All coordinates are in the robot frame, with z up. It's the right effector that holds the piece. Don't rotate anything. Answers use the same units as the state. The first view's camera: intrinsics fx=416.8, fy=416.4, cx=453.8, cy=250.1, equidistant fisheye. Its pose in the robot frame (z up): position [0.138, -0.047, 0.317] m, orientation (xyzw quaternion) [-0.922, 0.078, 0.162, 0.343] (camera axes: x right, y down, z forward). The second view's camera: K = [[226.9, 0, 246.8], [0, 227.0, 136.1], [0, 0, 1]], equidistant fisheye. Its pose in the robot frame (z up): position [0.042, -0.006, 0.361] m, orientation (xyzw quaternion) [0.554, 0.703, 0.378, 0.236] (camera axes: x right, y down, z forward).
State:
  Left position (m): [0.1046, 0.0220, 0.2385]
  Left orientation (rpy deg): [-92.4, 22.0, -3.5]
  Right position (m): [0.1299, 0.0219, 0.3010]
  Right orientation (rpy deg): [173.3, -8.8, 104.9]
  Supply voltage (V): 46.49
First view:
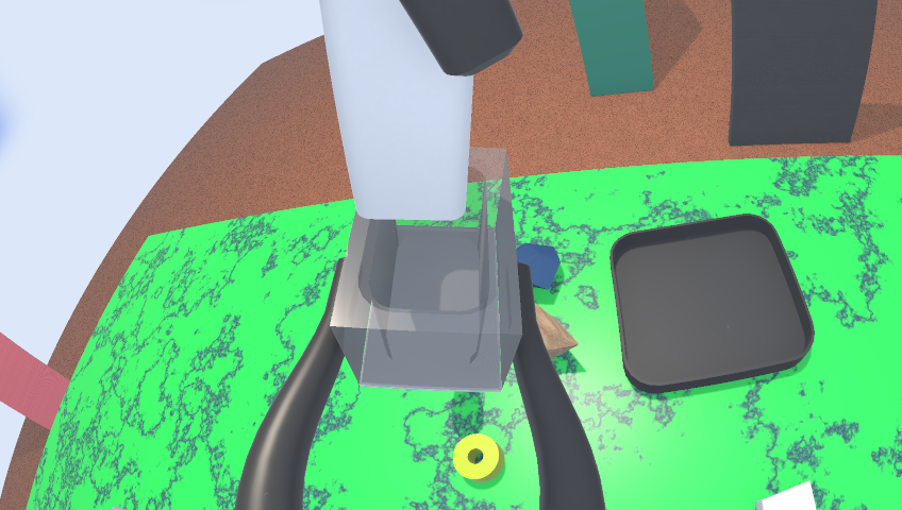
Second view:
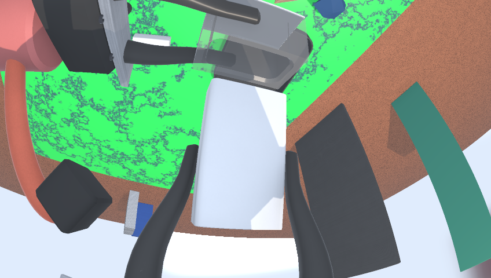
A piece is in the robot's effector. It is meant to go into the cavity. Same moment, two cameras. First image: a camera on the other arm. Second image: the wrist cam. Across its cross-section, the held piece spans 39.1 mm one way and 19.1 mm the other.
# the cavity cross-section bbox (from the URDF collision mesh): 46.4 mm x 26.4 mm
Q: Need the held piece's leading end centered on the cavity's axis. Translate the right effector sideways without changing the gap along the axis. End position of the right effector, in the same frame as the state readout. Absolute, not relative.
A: [0.1325, 0.0217, 0.2999]
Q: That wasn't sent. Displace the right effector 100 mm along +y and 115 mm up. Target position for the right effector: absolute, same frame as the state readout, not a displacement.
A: [0.1299, 0.1219, 0.4160]
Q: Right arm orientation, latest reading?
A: [173.3, -8.8, 104.9]
